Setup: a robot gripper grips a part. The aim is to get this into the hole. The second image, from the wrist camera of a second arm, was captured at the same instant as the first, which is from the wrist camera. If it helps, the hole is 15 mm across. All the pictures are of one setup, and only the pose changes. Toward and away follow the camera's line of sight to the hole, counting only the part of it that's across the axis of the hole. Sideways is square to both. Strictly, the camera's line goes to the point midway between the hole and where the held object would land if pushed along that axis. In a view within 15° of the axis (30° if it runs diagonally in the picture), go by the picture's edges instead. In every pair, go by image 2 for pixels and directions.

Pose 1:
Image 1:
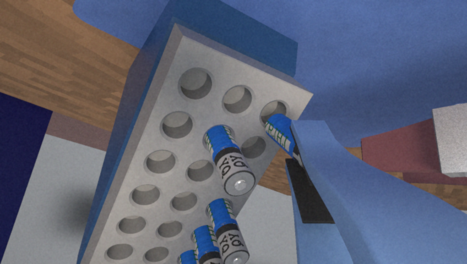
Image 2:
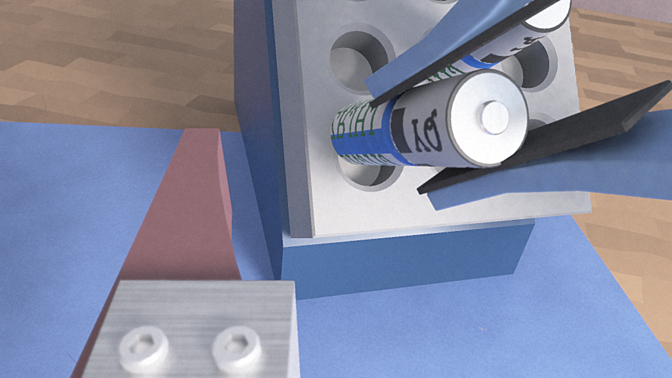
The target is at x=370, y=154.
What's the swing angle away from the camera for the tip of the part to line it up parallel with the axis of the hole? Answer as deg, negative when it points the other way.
0
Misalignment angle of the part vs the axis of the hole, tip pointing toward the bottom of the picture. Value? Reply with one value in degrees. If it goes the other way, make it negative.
-9
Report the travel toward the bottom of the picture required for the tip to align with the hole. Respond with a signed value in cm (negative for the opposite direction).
0.54
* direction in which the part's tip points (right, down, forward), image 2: [-0.34, -0.05, 0.94]

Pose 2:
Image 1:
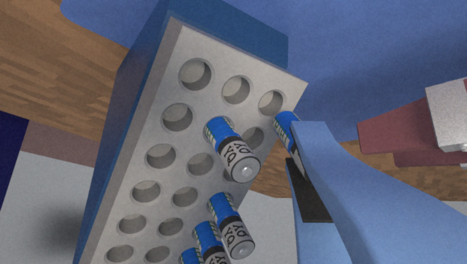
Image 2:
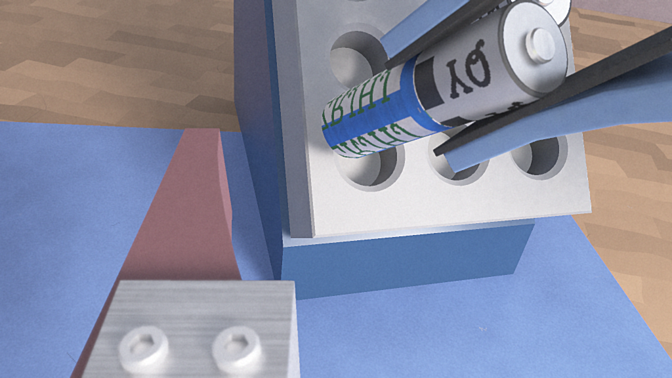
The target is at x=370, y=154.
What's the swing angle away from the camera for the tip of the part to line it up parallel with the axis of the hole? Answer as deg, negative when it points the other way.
14
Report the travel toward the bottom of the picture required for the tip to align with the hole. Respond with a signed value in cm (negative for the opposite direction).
0.78
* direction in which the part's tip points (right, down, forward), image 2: [-0.50, 0.12, 0.86]
